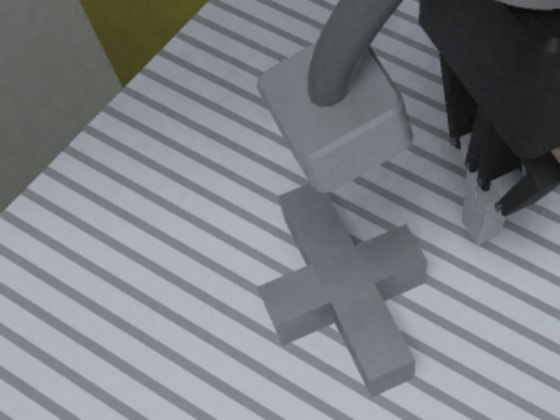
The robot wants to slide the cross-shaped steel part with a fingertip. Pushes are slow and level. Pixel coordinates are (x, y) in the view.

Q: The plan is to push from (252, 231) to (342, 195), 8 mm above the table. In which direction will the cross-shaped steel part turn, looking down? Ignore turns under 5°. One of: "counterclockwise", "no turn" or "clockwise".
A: clockwise
